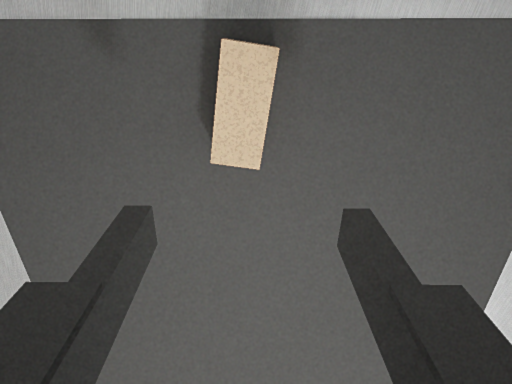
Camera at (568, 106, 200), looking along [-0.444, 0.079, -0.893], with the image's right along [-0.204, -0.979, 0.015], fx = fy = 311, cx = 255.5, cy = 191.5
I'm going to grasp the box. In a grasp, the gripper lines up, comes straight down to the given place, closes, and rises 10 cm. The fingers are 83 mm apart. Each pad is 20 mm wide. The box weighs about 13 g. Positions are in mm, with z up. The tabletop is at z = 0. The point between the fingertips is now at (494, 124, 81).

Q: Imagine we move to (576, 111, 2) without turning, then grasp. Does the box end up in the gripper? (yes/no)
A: no

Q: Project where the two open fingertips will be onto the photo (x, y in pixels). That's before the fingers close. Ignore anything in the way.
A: (165, 19) and (314, 23)

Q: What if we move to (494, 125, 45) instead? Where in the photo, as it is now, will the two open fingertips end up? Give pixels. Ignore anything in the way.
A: (171, 189) and (320, 191)

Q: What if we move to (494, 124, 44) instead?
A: (173, 186) and (322, 188)

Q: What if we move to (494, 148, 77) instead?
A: (108, 228) and (285, 230)
